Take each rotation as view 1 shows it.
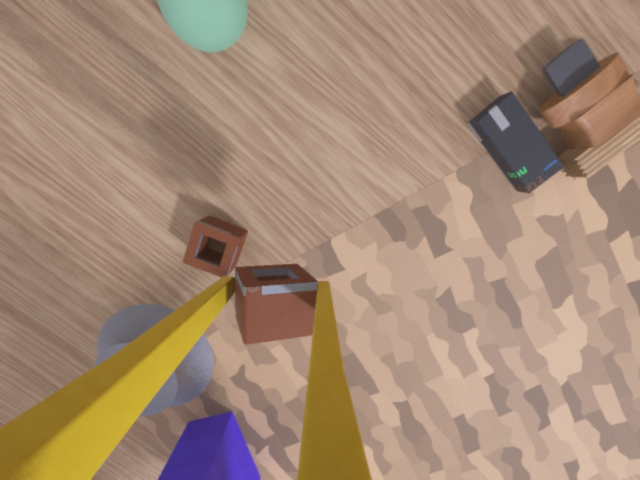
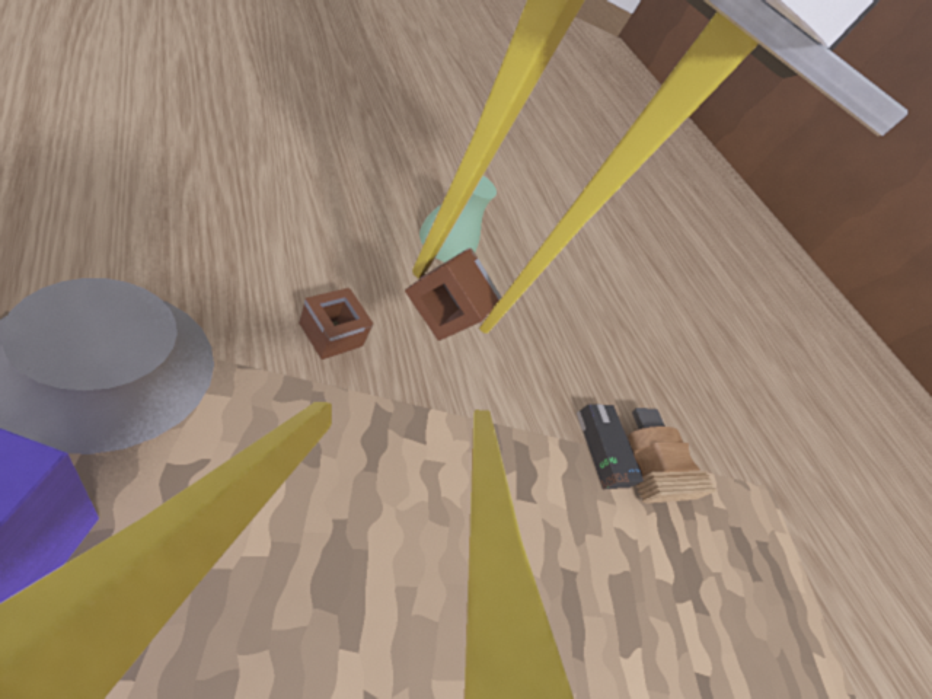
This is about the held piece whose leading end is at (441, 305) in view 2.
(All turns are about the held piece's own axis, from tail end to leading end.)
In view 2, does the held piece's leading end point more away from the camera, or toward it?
Toward
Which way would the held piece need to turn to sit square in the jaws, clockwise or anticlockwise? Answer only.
Clockwise
